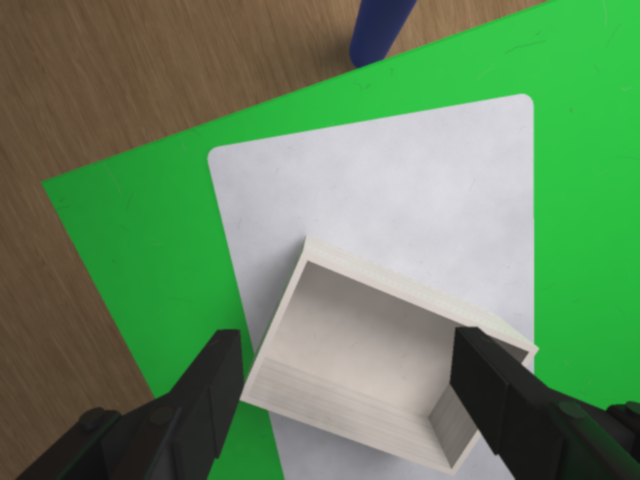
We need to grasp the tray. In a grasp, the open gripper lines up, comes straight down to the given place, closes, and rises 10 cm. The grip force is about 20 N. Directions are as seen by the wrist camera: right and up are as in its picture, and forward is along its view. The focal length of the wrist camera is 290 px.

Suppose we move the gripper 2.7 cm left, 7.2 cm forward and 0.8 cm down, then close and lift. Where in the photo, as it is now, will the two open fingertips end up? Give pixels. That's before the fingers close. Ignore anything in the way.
(230, 323) and (355, 321)

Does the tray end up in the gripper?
Yes.

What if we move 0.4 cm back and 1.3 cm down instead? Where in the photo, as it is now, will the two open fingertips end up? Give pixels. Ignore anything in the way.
(239, 398) and (457, 396)

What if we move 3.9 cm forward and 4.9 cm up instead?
(263, 229) and (416, 228)
